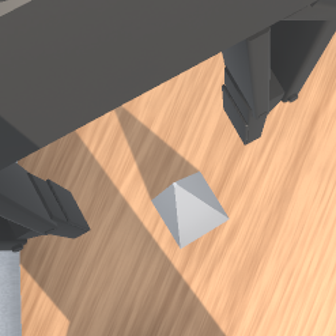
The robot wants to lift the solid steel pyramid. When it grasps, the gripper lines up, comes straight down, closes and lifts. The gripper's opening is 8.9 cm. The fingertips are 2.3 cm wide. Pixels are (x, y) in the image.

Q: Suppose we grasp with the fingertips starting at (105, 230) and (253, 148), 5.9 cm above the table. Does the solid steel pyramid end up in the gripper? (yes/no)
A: yes
